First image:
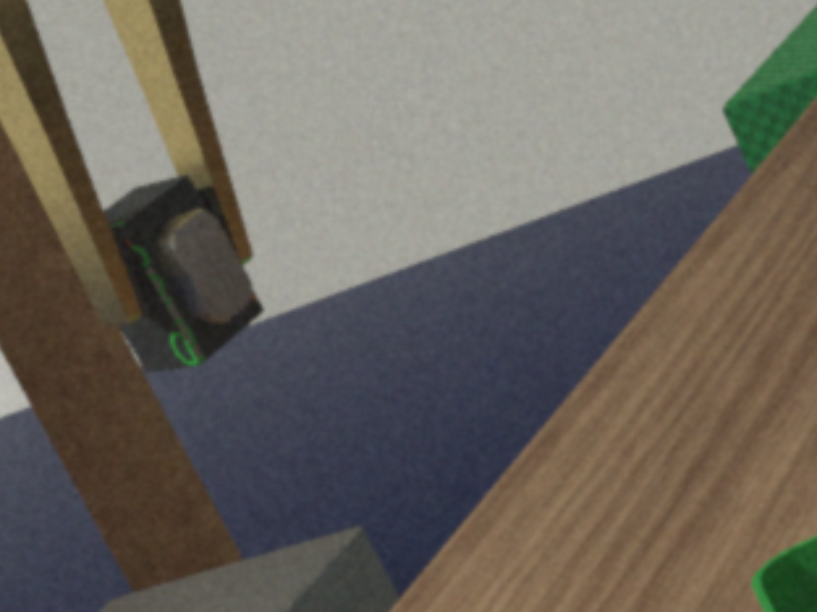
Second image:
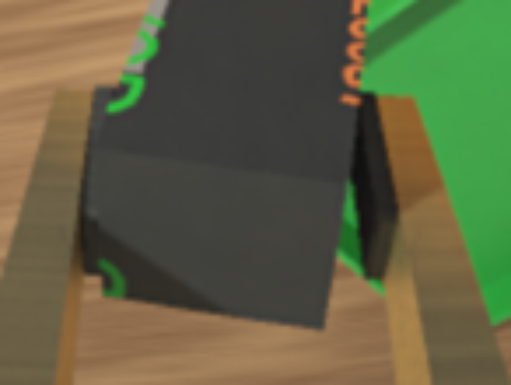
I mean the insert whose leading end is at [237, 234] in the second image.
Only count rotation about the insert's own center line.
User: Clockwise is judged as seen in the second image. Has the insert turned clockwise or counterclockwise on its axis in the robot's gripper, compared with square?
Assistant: Clockwise

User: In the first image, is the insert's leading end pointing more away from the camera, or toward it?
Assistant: Toward
